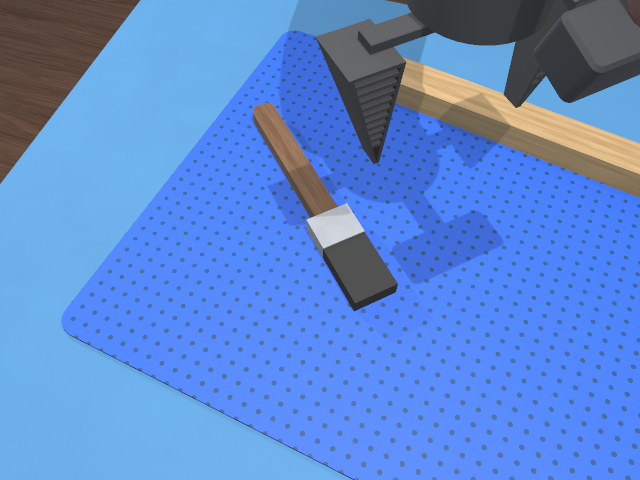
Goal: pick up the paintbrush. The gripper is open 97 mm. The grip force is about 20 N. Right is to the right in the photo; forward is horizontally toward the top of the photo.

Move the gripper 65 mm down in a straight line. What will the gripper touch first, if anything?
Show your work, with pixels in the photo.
Path of the gripper's tip: (443, 127) to (427, 192)
Height above the table: 87 mm to 22 mm
Nothing is in the way.
Answer: Nothing
